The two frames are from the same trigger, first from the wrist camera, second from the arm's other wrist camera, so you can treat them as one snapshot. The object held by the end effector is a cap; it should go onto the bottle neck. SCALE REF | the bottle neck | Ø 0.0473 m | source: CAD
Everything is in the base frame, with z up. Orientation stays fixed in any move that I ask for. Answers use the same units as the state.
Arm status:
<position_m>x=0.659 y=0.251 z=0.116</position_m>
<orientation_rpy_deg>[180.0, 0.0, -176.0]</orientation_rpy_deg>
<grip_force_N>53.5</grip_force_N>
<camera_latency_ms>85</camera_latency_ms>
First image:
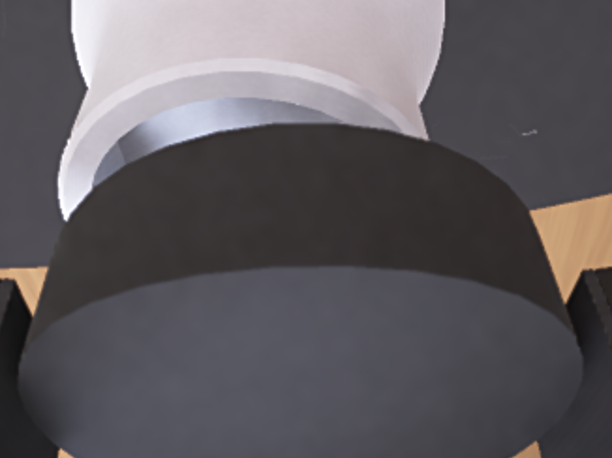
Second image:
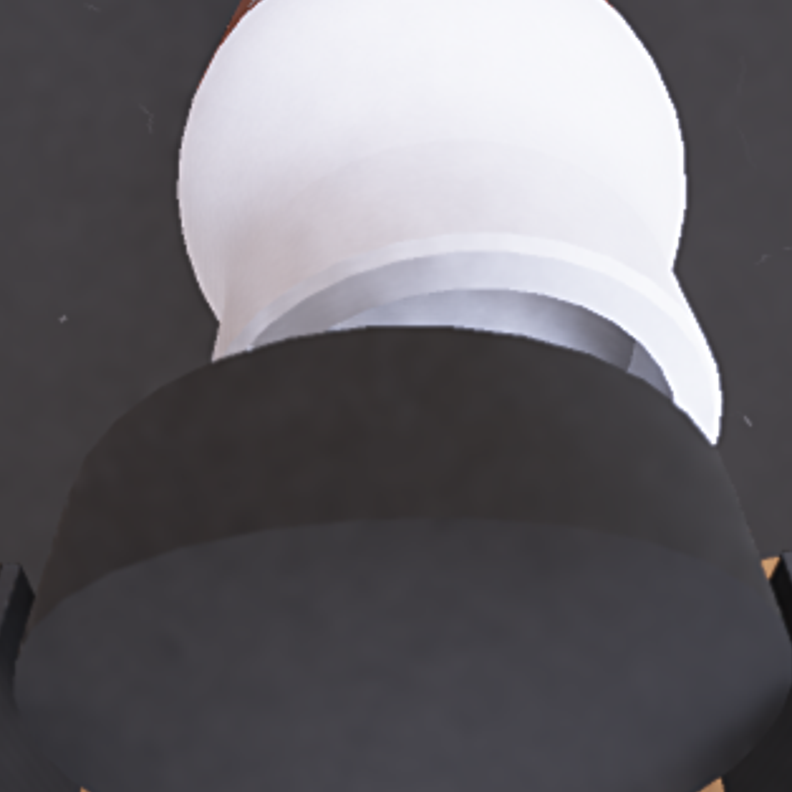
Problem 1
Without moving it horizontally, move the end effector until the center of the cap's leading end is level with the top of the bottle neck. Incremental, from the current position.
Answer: x=0.000 y=0.000 z=-0.013
